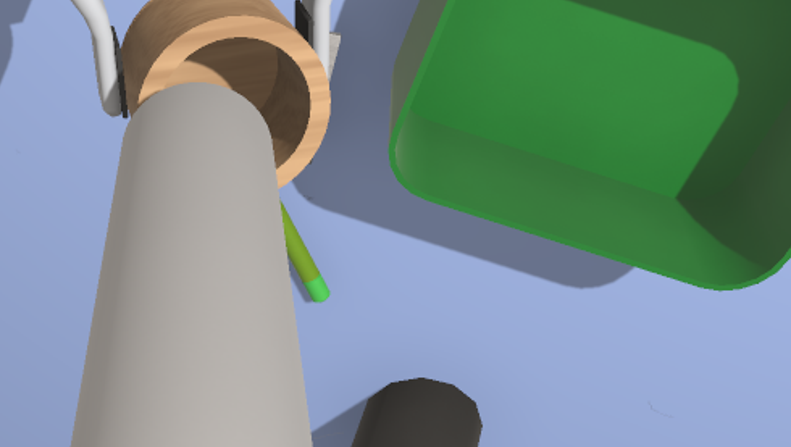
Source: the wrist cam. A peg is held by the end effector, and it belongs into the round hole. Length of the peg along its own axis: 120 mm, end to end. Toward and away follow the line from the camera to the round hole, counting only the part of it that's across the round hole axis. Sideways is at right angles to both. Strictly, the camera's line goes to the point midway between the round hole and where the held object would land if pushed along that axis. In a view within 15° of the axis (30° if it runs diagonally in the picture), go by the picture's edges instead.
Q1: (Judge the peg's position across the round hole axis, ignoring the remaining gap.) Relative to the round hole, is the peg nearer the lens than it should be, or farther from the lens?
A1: Farther
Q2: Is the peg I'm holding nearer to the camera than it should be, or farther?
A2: It's farther than it should be.
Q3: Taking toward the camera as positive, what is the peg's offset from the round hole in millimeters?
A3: -1.7 mm
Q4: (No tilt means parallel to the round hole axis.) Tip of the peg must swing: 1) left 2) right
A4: 1
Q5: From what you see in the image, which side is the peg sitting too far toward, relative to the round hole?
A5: The left
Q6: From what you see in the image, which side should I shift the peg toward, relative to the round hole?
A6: The right
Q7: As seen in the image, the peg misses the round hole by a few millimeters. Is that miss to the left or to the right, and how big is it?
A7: To the left, 10.0 mm
